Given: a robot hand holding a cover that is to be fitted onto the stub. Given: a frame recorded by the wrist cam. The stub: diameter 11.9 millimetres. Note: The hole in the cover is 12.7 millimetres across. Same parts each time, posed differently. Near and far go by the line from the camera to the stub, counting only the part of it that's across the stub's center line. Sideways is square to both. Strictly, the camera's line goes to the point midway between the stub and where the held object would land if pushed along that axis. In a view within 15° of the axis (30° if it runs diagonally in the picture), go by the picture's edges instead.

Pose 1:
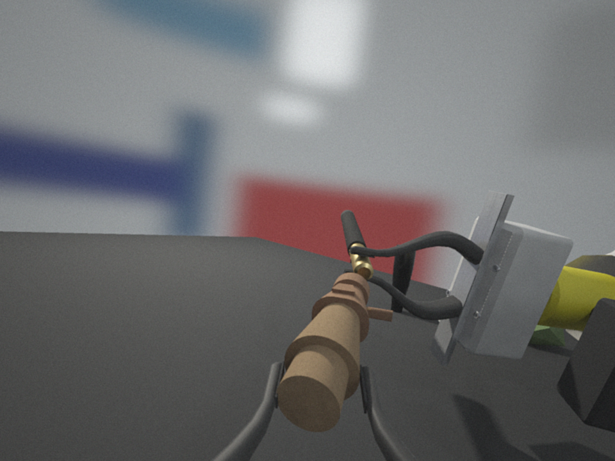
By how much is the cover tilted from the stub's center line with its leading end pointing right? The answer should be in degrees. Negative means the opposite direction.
13.8

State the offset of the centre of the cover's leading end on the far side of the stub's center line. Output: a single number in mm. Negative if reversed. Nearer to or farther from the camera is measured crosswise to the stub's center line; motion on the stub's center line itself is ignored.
1.1

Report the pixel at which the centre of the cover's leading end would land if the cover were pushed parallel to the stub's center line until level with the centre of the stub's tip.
(350, 278)

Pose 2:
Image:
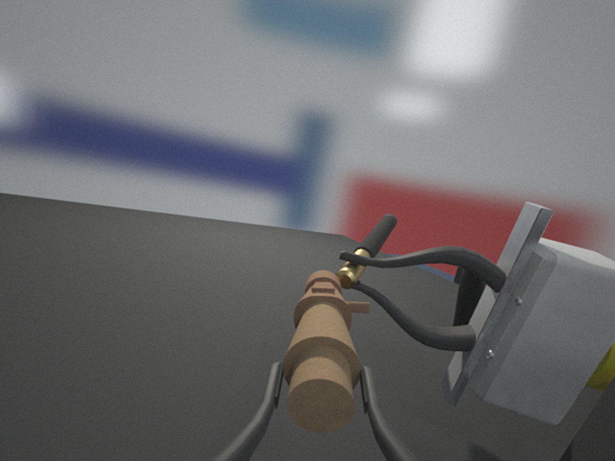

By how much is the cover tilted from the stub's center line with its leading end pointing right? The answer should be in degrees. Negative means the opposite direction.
-17.0

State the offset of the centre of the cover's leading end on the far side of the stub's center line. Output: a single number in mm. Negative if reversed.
8.9

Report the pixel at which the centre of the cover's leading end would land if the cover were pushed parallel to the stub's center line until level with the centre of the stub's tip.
(326, 282)

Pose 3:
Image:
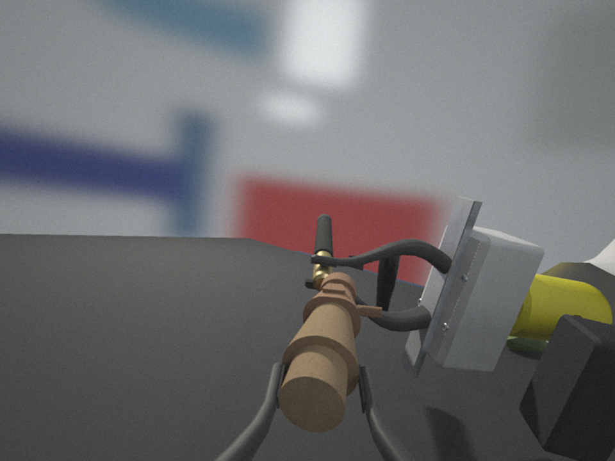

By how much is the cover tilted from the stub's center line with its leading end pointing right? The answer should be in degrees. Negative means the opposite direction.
8.2

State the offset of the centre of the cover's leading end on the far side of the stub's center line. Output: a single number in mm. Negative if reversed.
2.0

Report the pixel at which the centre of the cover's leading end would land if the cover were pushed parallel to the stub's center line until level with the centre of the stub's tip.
(338, 287)

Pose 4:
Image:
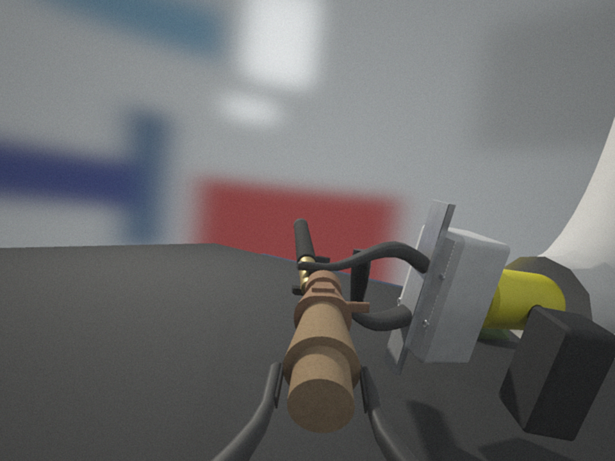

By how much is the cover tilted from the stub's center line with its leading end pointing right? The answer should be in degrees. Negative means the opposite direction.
7.0

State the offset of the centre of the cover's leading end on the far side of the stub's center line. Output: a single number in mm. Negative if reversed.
-1.7

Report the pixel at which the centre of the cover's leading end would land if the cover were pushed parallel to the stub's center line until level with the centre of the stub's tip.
(323, 285)

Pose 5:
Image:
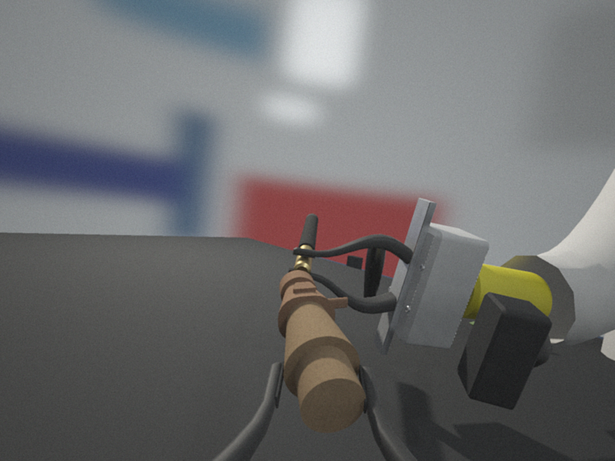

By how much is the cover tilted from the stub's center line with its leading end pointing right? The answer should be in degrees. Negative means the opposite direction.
-13.3

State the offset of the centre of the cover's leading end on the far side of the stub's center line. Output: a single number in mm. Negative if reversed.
-6.4

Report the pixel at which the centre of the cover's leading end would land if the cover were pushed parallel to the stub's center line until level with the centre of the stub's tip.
(301, 262)

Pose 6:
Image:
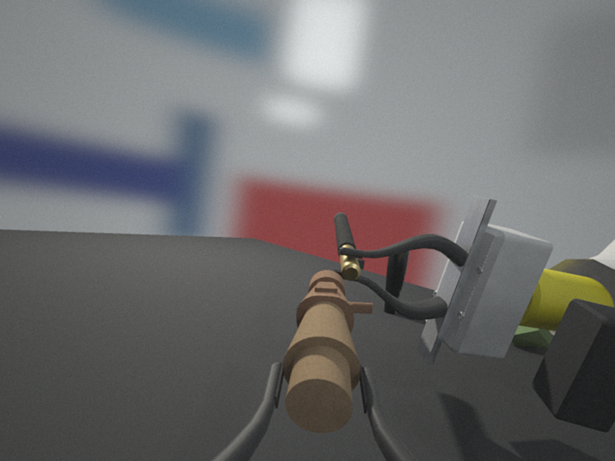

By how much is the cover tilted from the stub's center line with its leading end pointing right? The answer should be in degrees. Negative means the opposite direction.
2.0

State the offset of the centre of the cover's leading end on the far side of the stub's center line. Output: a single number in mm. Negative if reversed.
-1.9

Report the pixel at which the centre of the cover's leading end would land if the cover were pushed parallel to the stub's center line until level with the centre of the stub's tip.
(327, 272)

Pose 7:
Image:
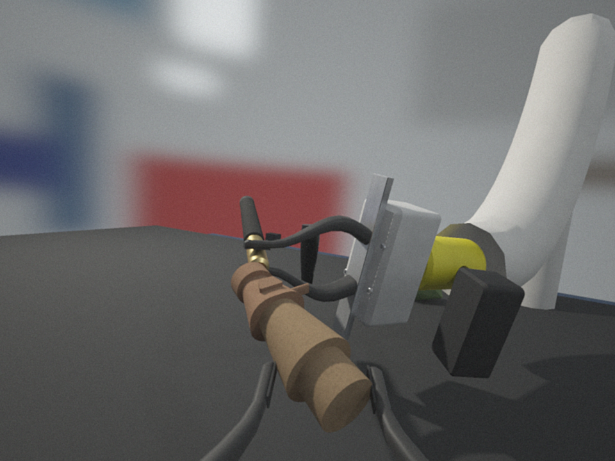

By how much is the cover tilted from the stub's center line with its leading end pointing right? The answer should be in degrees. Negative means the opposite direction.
-18.5

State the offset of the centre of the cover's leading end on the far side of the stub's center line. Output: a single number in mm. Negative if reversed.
-2.3

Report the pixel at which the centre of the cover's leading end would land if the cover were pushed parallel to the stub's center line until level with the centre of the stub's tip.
(247, 266)

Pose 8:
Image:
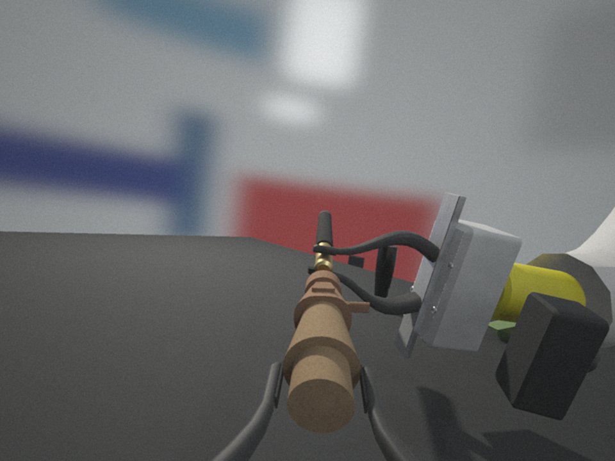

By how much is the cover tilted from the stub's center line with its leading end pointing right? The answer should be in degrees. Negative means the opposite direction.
0.0

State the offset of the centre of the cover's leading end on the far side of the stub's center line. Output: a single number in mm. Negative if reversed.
0.0

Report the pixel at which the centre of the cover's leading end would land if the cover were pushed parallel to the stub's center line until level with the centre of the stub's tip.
(323, 270)
